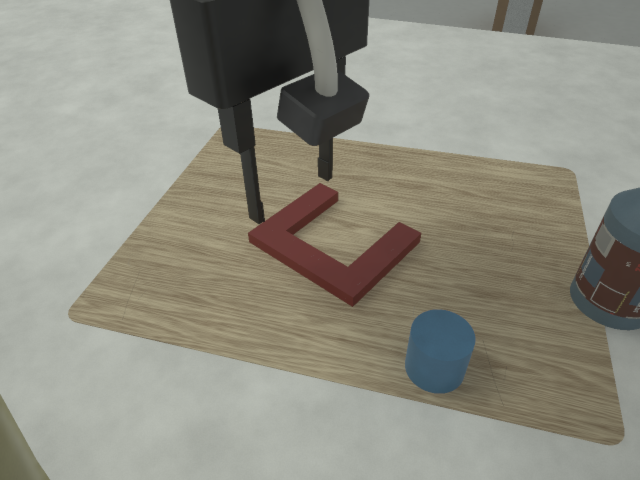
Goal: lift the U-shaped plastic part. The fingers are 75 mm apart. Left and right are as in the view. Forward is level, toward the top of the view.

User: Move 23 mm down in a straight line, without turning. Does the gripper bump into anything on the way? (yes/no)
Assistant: no
